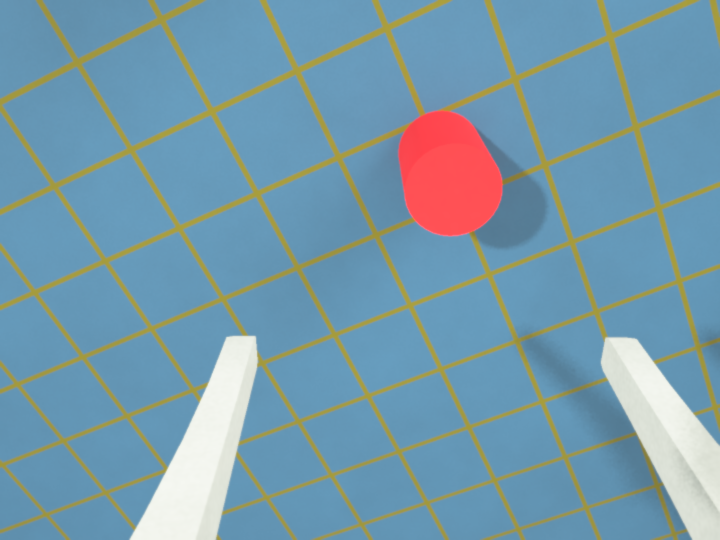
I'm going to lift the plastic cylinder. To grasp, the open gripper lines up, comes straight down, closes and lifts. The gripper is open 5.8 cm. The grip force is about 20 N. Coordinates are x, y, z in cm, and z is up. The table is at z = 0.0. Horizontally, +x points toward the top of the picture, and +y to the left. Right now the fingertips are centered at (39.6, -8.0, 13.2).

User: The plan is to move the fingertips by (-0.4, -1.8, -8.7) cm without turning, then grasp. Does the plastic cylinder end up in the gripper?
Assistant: No

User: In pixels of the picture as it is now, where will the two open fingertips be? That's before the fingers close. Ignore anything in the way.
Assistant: (362, 194) and (567, 195)

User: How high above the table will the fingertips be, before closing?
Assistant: 4.5 cm
